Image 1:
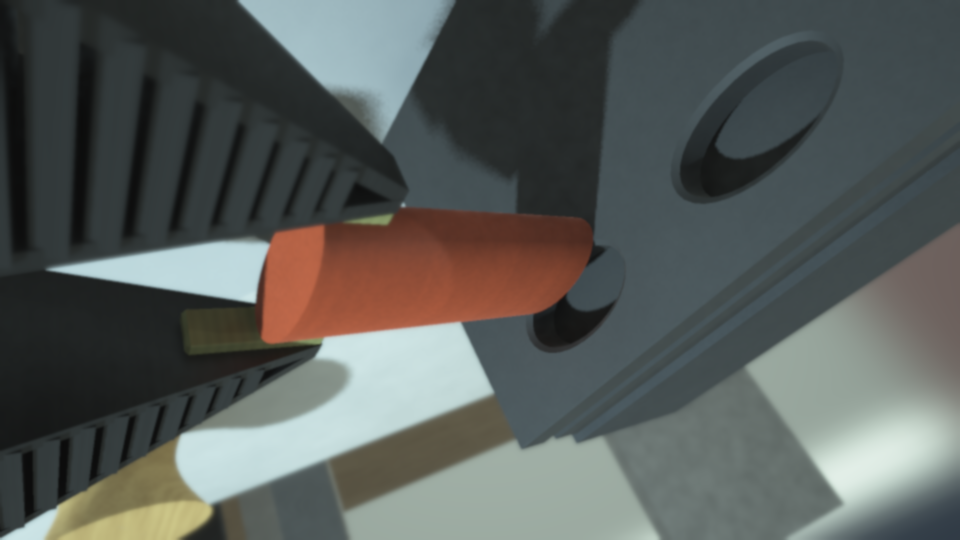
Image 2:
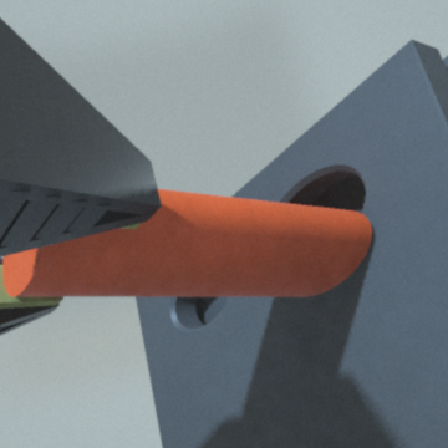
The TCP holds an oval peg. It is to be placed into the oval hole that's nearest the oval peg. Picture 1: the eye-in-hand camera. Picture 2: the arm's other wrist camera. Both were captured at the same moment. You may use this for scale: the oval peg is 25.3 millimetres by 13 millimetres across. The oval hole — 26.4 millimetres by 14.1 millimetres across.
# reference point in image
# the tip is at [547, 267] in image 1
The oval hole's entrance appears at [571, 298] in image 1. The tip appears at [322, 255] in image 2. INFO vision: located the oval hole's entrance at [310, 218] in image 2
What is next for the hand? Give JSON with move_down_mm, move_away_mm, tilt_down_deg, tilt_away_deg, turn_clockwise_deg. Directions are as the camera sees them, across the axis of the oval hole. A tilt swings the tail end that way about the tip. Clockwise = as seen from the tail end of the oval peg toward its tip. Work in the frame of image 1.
{"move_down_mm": 6.0, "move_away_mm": -5.1, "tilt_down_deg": -1, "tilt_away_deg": 3, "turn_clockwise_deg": 0}
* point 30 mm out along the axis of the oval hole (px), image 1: [443, 306]
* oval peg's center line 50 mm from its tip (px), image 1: [307, 275]
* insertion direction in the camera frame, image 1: [0.77, -0.01, 0.64]
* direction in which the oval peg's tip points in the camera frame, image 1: [0.73, -0.02, 0.68]
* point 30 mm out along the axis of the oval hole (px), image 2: [172, 208]
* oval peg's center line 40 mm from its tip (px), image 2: [115, 244]
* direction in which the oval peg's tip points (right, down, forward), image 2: [0.84, 0.05, 0.54]
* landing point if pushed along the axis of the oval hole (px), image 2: [324, 255]
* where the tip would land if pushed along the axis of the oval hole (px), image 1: [550, 267]
